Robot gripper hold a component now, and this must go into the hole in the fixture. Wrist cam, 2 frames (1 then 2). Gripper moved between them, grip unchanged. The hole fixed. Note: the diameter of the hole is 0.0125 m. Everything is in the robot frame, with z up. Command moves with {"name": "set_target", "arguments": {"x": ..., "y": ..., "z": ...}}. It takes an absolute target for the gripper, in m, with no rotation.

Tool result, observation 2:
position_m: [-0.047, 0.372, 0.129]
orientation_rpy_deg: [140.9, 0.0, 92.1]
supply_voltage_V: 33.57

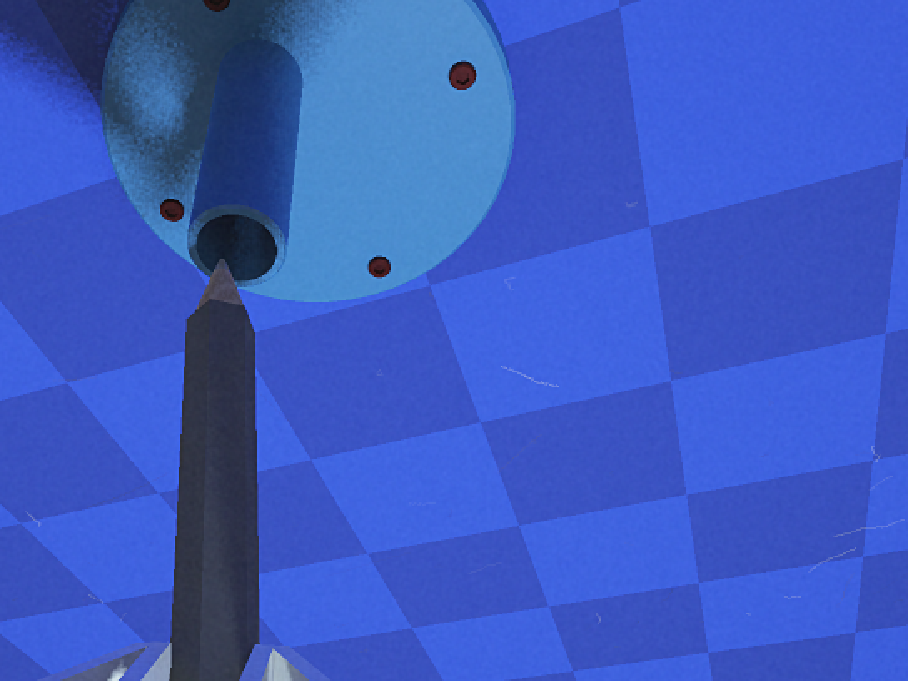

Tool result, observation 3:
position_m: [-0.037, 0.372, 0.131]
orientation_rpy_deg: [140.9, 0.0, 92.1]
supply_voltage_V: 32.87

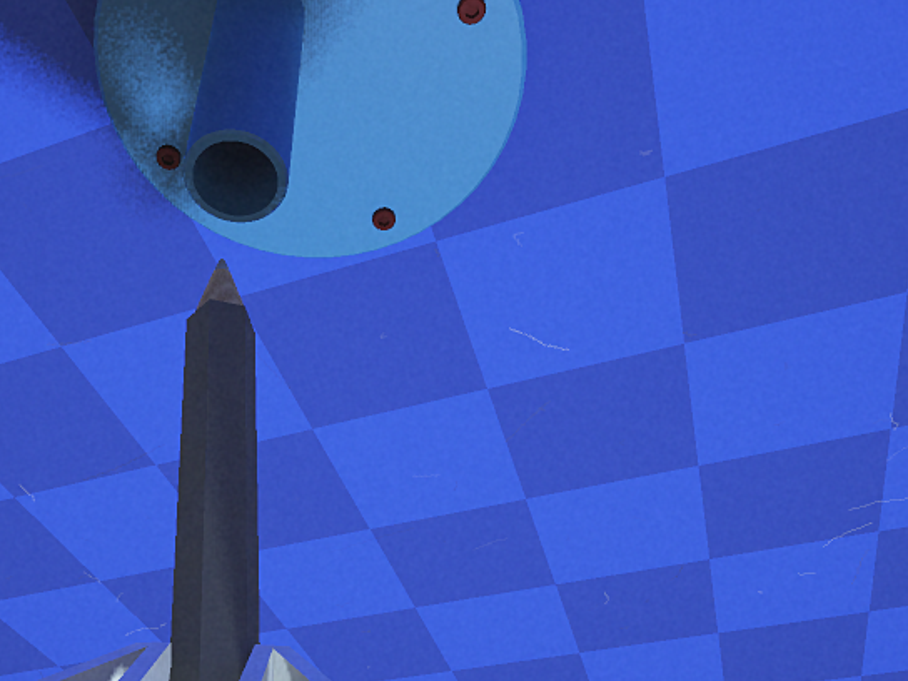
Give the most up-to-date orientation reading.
[140.9, 0.0, 92.1]
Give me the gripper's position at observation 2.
[-0.047, 0.372, 0.129]
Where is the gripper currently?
[-0.037, 0.372, 0.131]
